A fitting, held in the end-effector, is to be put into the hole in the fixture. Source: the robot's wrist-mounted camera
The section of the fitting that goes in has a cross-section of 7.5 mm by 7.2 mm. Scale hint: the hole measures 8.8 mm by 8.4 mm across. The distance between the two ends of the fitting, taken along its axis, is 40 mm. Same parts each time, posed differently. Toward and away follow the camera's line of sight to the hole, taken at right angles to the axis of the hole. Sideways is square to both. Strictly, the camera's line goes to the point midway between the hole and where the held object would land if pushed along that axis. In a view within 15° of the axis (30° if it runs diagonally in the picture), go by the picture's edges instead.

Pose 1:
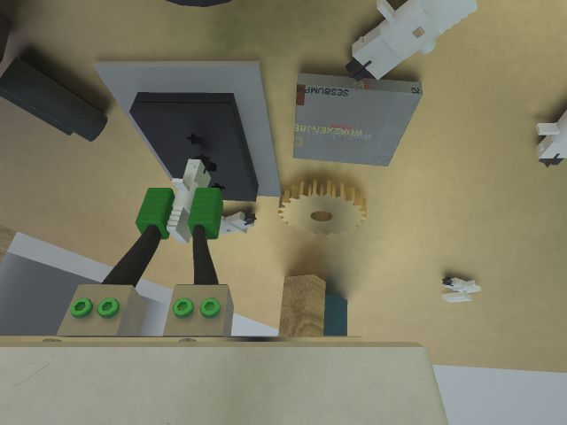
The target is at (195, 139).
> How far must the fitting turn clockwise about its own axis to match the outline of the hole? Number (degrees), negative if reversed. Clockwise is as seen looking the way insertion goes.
3
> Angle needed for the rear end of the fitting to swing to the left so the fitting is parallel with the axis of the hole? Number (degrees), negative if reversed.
-3
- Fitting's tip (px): (203, 158)
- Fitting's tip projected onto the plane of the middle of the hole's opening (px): (204, 154)
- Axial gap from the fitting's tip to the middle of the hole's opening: 2.5 mm

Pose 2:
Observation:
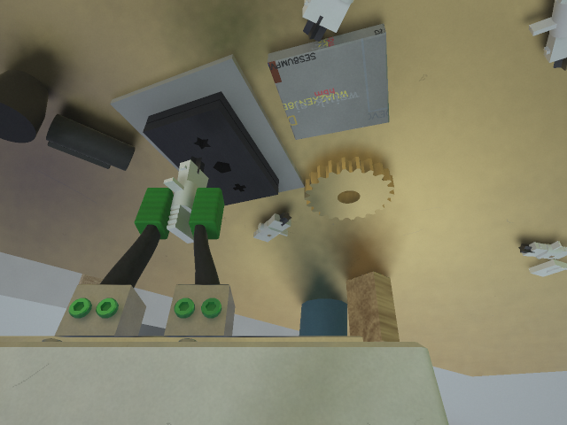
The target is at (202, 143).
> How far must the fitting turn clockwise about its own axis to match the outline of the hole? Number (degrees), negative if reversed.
2
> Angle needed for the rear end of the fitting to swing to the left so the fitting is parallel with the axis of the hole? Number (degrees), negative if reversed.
1
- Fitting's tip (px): (196, 161)
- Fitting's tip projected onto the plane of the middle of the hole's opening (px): (201, 141)
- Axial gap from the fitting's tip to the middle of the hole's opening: 12.6 mm

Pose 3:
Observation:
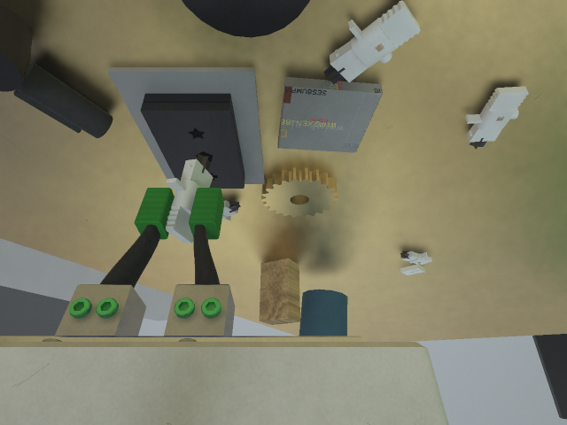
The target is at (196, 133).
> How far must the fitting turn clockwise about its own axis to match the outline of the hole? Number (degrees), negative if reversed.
21
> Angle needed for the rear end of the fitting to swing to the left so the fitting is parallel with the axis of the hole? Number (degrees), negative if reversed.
-8
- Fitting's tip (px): (203, 158)
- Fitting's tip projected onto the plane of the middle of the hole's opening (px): (208, 124)
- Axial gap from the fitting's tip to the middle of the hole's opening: 21.1 mm

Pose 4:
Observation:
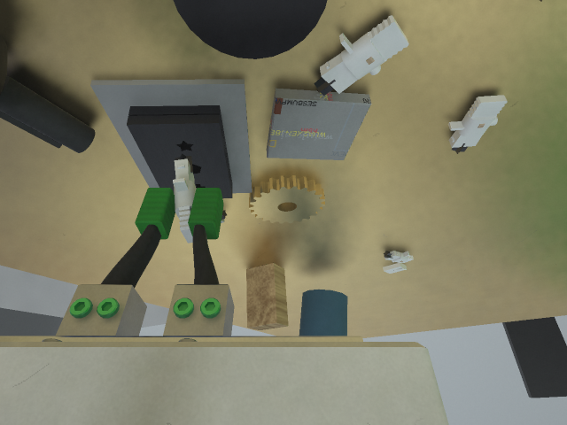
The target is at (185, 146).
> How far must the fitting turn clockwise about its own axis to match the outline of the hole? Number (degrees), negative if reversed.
1
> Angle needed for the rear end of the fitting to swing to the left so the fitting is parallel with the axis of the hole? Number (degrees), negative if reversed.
7
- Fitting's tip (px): (183, 158)
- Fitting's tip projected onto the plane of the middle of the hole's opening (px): (185, 136)
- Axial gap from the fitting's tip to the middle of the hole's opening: 13.3 mm

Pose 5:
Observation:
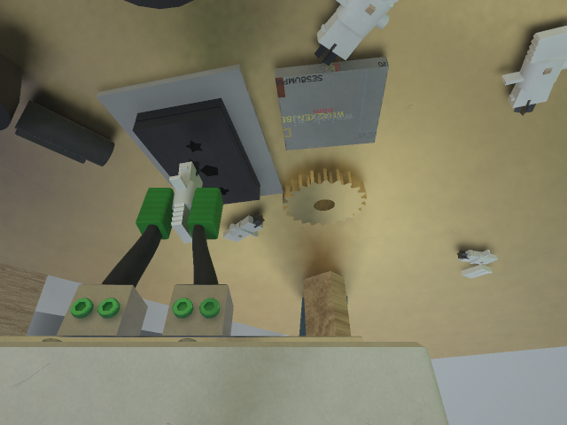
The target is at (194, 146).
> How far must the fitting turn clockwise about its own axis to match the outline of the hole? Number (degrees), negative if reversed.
-3
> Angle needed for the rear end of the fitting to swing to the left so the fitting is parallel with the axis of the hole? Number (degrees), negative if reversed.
1
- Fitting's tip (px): (192, 164)
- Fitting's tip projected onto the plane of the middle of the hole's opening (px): (195, 148)
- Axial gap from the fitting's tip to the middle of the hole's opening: 9.7 mm

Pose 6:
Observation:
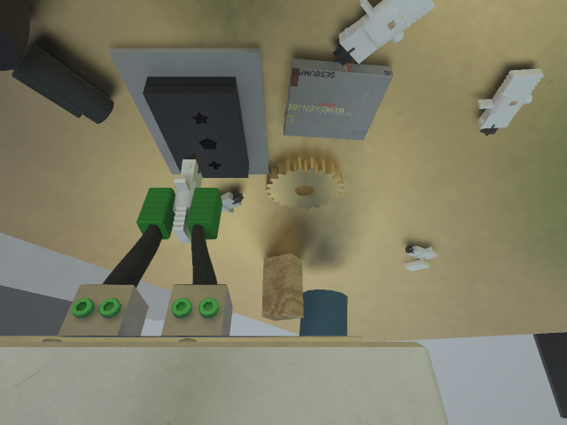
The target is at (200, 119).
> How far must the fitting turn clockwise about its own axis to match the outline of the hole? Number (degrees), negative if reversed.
0
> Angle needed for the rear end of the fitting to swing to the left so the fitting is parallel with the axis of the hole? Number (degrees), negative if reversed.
0
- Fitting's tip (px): (194, 158)
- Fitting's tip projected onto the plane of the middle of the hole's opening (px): (200, 119)
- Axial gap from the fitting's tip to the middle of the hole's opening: 24.0 mm

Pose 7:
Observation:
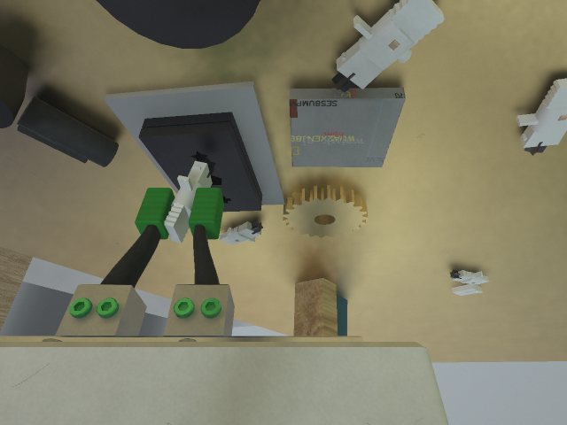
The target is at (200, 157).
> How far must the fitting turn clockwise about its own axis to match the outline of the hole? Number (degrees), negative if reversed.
-8
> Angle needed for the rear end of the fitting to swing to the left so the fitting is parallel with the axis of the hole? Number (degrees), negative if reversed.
-12
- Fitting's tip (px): (208, 163)
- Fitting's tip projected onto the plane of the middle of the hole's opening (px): (209, 157)
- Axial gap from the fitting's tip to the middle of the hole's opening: 3.6 mm

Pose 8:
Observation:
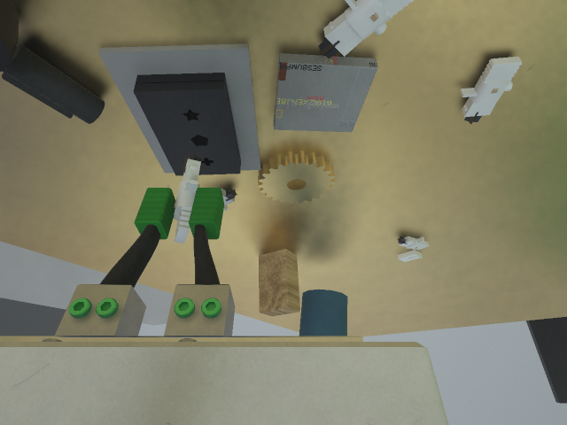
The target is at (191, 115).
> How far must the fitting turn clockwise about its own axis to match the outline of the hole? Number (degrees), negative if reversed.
-23
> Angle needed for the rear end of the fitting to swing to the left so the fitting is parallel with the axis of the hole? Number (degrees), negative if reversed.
-2
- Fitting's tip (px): (193, 158)
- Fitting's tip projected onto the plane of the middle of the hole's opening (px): (198, 114)
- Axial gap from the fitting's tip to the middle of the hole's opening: 27.6 mm
